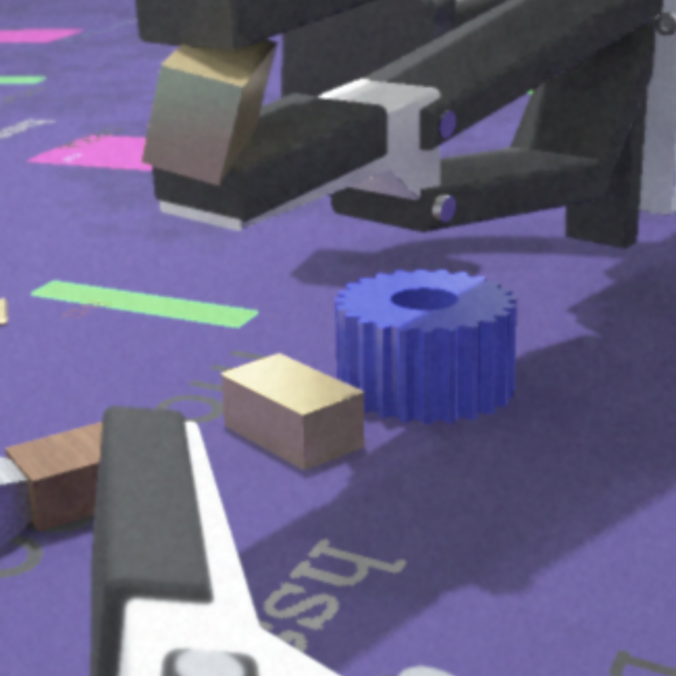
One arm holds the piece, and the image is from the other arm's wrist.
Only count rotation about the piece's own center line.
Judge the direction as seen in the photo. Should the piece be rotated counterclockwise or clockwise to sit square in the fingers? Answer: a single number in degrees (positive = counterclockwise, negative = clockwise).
17.4

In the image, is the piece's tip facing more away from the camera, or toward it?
Toward

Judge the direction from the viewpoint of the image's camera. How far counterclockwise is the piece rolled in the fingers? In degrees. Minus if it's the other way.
-17.4
